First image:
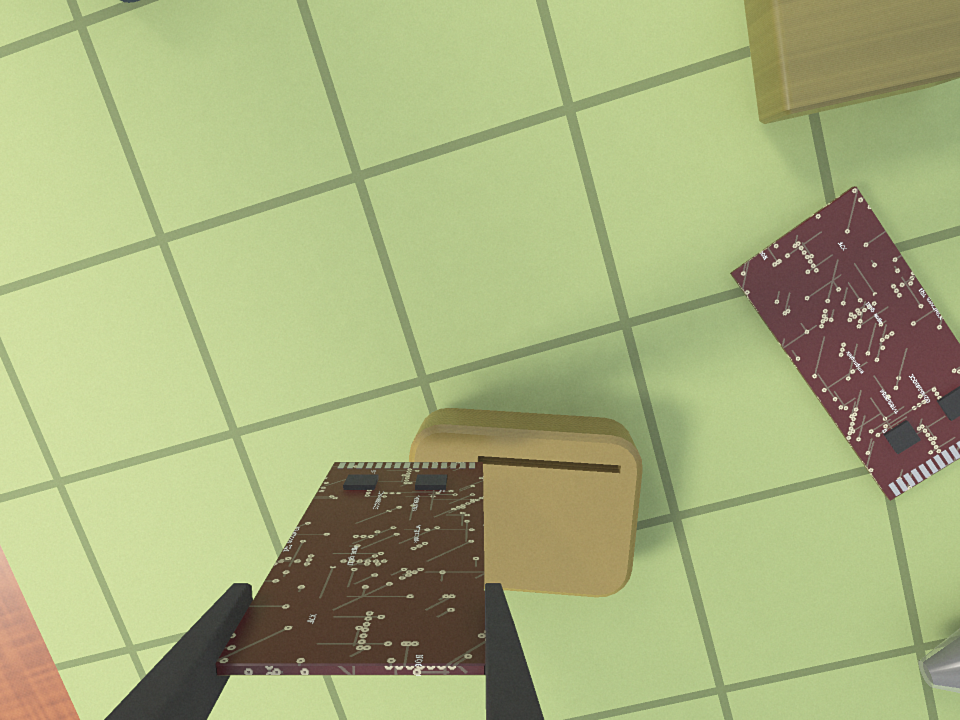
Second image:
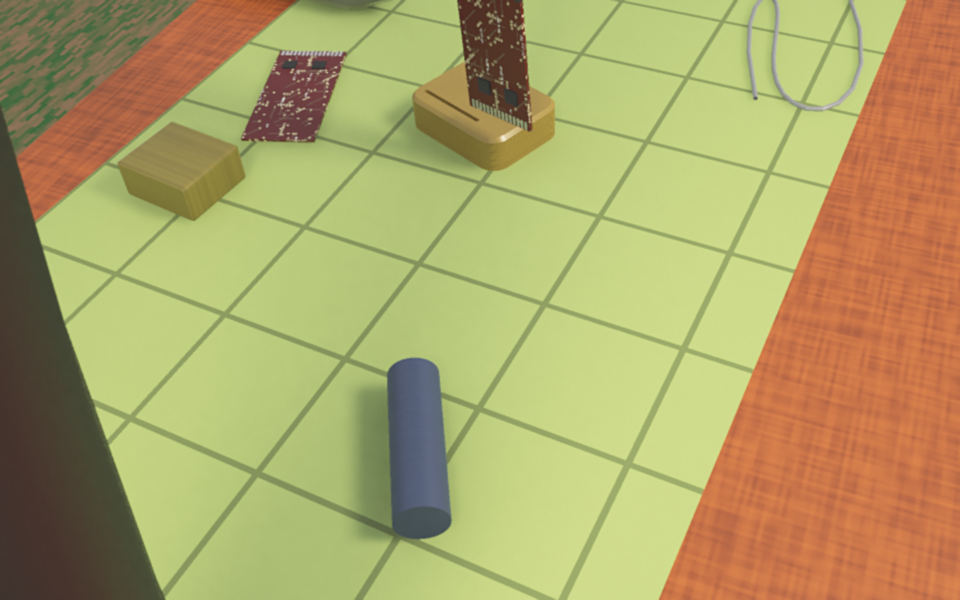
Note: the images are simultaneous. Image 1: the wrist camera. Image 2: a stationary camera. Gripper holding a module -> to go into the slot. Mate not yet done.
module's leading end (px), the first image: (408, 465)
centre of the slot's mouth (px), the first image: (548, 464)
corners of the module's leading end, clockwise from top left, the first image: (334, 461), (483, 461), (483, 468), (335, 468)
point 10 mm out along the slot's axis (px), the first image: (550, 480)
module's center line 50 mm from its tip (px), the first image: (374, 585)
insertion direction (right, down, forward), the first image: [0.06, -0.20, 0.98]
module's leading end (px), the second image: (500, 118)
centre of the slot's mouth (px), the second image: (451, 105)
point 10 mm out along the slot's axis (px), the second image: (449, 84)
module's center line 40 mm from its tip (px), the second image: (491, 25)
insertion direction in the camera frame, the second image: [0.05, 0.70, 0.72]
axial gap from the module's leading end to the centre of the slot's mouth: 8.9 mm
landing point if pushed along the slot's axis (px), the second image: (501, 136)
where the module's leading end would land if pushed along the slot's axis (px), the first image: (415, 451)
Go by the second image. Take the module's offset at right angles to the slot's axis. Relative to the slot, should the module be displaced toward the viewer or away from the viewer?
Away from the viewer
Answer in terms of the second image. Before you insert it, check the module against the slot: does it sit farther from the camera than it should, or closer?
Closer
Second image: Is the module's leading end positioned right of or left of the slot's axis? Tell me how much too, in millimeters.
right, 19.6 mm
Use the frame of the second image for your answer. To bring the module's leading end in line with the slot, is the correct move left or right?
left
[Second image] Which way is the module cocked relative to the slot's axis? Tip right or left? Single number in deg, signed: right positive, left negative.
+2
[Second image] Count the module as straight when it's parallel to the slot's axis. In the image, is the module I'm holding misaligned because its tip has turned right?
Yes
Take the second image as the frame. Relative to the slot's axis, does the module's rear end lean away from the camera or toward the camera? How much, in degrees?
away, 3 deg
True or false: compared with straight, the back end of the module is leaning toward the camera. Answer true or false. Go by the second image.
false
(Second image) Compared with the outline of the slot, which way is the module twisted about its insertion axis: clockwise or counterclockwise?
It's twisted counterclockwise.
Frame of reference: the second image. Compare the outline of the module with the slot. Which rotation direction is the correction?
Clockwise
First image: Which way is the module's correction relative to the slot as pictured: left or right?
Right
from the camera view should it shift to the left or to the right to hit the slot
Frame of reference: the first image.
to the right
